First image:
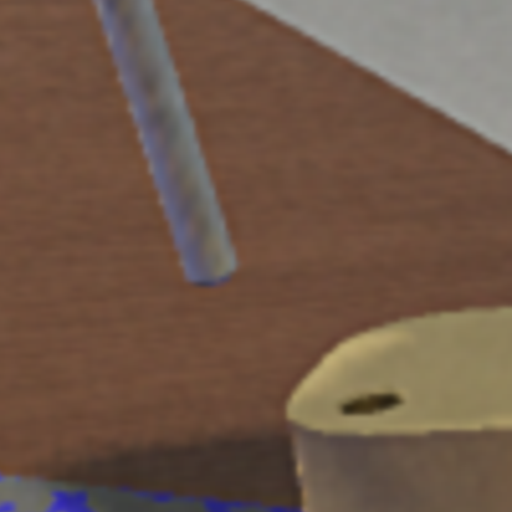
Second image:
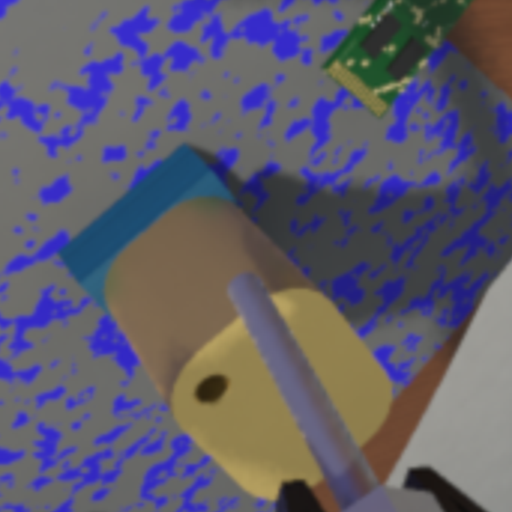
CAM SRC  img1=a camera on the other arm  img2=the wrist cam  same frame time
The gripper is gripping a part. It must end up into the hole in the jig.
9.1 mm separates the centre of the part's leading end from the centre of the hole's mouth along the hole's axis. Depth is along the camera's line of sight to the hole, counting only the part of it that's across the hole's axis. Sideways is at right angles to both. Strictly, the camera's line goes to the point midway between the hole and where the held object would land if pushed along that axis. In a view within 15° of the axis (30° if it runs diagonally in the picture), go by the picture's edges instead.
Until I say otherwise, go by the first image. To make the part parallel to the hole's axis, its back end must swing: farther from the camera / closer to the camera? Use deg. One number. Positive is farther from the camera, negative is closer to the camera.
4

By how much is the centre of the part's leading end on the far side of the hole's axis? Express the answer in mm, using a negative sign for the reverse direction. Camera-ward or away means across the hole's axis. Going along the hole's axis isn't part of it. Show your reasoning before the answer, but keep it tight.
The first image: leading end at (215, 279), hole at (371, 401)
The second image: leading end at (242, 284), hole at (212, 390)
Let g be the gap along the axis, d the offset away from the first image's camera, and s the offset to the right in the first image
s ≈ -14.1 mm
In the first image it looks 16.5 mm out along the axis: 0.94 g + 0.33 d + 0.01 s = 16.5
In the second image it looks 14.3 mm across the axis (right is positive): 0.87 d + 0.5 s = 14.3
Solving: g = 9.1 mm, d = 24.5 mm
Final answer: 24.5

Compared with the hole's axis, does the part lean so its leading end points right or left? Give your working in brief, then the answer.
Leading end at (215, 279)
30 mm back along its center line: (133, 31)
If it were straight, that would be at (161, 21)
The difference has a component of 28.5 px left
At about 9.14 px/mm, that's 28.5 / 9.14 = 3.1 mm
Its back end leans asin(3.1 / 30) = 6° that way, so its leading end points right
Final answer: right

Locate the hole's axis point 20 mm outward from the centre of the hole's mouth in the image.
(337, 213)

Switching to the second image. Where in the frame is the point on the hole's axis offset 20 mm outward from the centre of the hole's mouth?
(254, 452)

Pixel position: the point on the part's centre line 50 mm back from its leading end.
(345, 469)

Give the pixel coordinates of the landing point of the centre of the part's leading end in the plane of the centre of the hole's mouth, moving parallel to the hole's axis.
(222, 260)

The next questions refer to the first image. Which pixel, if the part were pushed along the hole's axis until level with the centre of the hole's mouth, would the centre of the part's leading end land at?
(230, 355)

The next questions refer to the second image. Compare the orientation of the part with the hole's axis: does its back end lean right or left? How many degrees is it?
left, 6 deg
